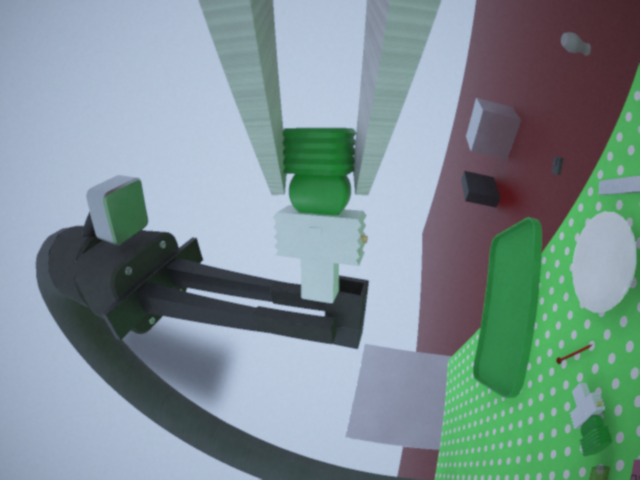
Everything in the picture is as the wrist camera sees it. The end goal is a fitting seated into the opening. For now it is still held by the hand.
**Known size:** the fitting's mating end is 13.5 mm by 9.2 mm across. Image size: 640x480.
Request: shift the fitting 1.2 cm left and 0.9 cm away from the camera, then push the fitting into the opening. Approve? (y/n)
No. That move goes the wrong way. Swing the fitting's back end 9° towards the camera, pivoting on its tip. Move the fitting 1.2 cm right and 0.9 cm away from the camera. Then guide it straight in.

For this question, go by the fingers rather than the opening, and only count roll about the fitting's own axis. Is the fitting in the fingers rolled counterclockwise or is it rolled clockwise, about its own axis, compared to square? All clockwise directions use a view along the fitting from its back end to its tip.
clockwise
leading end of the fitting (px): [320, 295]
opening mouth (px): [347, 285]
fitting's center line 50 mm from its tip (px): [320, 177]
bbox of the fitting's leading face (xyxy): [302, 288, 337, 303]
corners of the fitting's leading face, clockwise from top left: [309, 288], [337, 292], [332, 303], [302, 298]
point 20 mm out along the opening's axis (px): [350, 247]
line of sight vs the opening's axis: 52°
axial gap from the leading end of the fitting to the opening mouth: 0.1 cm
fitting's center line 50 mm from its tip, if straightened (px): [320, 182]
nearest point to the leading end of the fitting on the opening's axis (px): [347, 283]
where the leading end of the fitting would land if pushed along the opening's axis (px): [320, 297]
